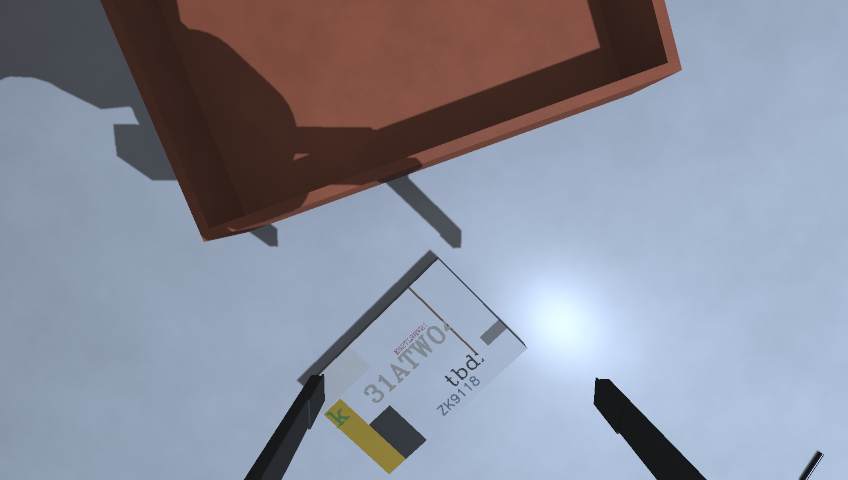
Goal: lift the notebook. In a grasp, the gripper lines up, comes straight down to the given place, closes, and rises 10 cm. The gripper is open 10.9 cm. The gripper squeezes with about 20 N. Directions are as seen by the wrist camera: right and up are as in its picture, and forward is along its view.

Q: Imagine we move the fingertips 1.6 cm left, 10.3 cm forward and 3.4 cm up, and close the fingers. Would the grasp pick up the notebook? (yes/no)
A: no
